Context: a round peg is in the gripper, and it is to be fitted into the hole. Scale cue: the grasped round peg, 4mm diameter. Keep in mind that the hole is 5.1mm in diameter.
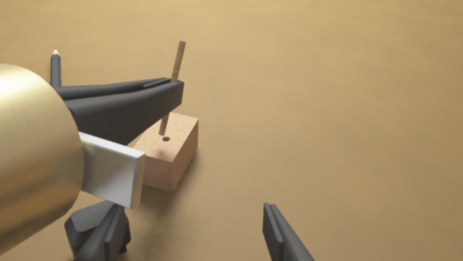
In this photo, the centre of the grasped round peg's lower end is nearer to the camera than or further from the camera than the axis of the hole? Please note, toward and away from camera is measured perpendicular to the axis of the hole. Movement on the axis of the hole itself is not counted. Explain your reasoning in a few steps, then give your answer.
Tip at (161, 134), hole at (166, 139)
Gap along the axis ≈ 7.9 mm
Pushed straight in, it lands at (161, 144)
Its miss has a component of 5.5 px nearer to the camera
Scale that way ≈ 1.01 px/mm
Offset = 5.5 / 1.01 = 5.4 mm
Answer: nearer
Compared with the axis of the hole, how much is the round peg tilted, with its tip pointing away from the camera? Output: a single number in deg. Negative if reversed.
-26
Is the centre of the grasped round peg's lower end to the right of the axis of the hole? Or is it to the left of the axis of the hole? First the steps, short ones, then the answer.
Tip at (161, 134), hole at (166, 139)
Gap along the axis ≈ 7.9 mm
Pushed straight in, it lands at (161, 144)
Its miss has a component of 4.5 px to the left
Scale that way ≈ 1.6 px/mm
Offset = 4.5 / 1.6 = 2.8 mm
Answer: left
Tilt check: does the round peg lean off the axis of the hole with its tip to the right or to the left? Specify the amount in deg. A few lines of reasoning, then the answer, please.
Tip at (161, 134)
50 mm back along its center line: (180, 54)
If it were straight, that would be at (158, 61)
The difference has a component of 23.1 px to the right
At about 1.77 px/mm, that's 23.1 / 1.77 = 13.1 mm
Its top leans asin(13.1 / 50) = 15° that way, so its tip points to the left
Answer: left, 15°
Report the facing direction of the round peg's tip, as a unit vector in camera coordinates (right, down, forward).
[-0.23, 0.96, 0.16]
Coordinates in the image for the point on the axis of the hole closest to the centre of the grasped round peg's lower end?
(165, 129)
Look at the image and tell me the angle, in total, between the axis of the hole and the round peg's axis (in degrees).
30°
